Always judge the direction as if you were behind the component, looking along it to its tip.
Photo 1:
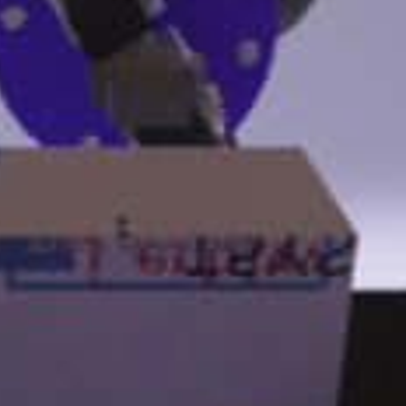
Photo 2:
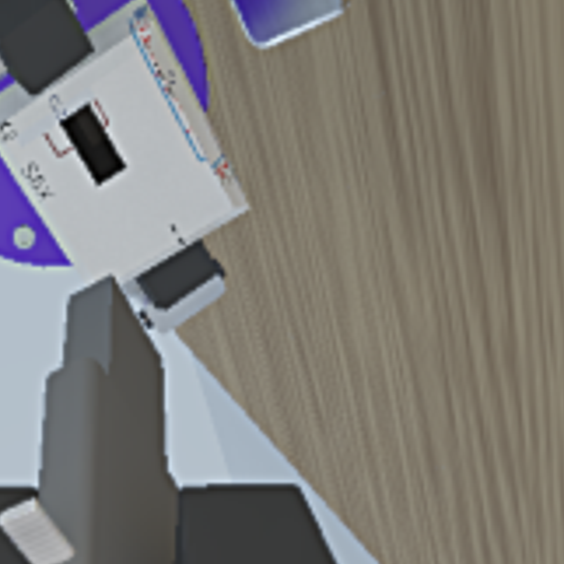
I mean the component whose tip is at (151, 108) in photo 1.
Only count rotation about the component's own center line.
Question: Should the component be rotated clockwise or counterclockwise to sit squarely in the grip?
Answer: Clockwise
